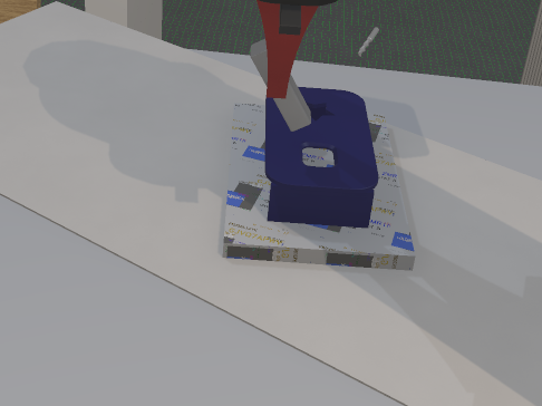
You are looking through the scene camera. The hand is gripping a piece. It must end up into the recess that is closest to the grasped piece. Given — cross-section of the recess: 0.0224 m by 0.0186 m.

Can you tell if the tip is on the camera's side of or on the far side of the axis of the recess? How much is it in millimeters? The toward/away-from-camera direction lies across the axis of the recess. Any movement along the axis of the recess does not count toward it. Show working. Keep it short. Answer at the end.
Tip at x=300, y=121, recess at x=318, y=154
Gap along the axis ≈ 15.6 mm
Pushed straight in, it lands at x=298, y=143
Its miss has a component of 8.2 px away from the camera
Scale that way ≈ 0.89 px/mm
Offset = 8.2 / 0.89 = 9.2 mm
Final answer: 9.2 mm to the far side
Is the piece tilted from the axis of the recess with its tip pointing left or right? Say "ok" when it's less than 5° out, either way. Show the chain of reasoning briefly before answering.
Tip at x=300, y=121
50 mm back along its center line: x=263, y=51
If it were straight, that would be at x=309, y=44
The difference has a component of 45.0 px left
At about 1.77 px/mm, that's 45.0 / 1.77 = 25.4 mm
Its top leans asin(25.4 / 50) = 31° that way, so its tip points right
Final answer: Right
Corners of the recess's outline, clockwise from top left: x=302, y=143, x=333, y=145, x=335, y=166, x=303, y=163
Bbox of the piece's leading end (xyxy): [290, 109, 311, 132]
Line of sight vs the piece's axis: 63°
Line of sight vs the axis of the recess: 58°
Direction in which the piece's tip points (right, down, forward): [0.44, 0.80, 0.41]
